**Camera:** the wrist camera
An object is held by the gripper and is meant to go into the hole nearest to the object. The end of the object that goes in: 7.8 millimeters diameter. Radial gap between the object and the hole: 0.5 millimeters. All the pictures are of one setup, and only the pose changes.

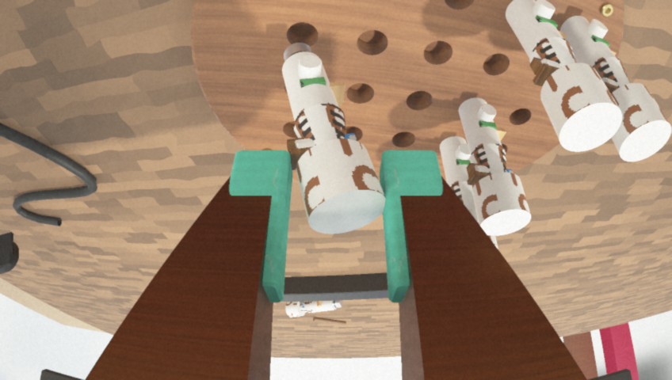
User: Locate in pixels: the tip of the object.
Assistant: (297, 53)
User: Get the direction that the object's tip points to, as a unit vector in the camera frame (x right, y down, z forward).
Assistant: [-0.25, -0.81, 0.53]

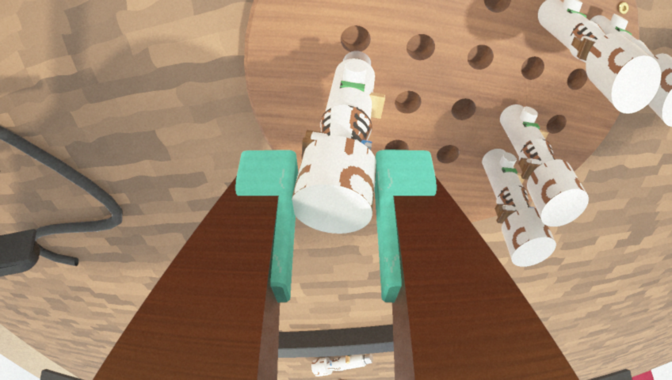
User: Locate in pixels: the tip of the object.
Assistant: (357, 62)
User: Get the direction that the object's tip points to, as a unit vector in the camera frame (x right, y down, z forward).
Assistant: [0.13, -0.77, 0.62]

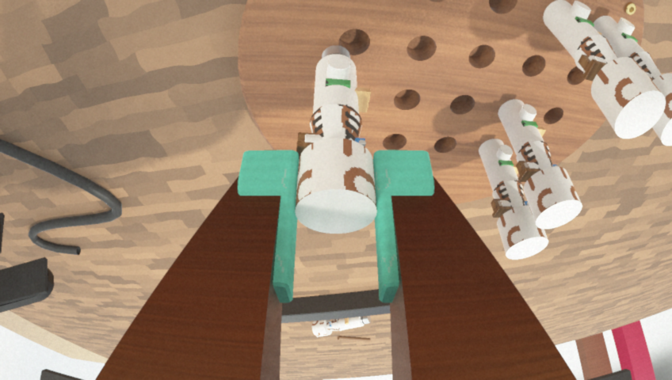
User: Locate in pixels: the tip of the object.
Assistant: (335, 56)
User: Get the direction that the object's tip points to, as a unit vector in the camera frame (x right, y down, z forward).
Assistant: [0.00, -0.81, 0.59]
